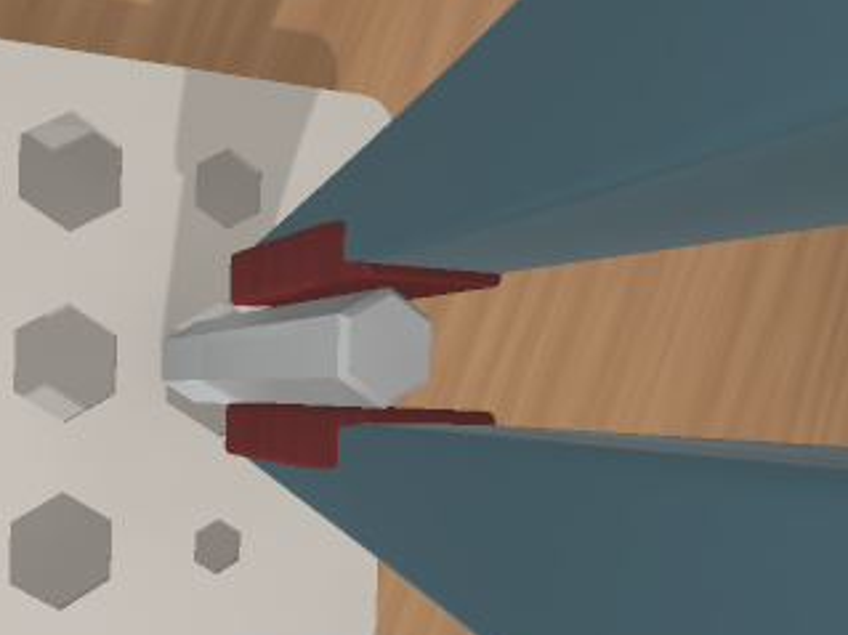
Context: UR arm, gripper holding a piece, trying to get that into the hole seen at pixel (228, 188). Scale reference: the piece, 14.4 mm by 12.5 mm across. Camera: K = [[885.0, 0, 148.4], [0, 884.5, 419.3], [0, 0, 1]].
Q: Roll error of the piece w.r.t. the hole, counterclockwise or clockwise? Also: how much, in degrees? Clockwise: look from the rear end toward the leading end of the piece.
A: 0°

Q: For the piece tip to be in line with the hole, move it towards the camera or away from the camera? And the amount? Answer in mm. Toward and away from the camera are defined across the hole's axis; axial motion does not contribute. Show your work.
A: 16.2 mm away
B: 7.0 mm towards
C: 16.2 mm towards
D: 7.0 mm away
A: Leading end at [193, 362], hole at [228, 188]
Gap along the axis ≈ 0.2 mm
Pushed straight in, it lands at [192, 362]
Its miss has a component of 82.7 px towards the camera
Scale that way ≈ 5.1 px/mm
Offset = 82.7 / 5.1 = 16.2 mm
Answer: A

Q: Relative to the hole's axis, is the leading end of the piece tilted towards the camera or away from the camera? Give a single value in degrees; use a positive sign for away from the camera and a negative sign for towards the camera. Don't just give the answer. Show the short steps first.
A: If it were straight, the piece would be seen about 21° from end-on
It's seen about 21° from end-on
Its rear end leans 21 - 21 = 0°
Answer: 0
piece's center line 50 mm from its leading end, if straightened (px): [337, 352]
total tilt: 0°
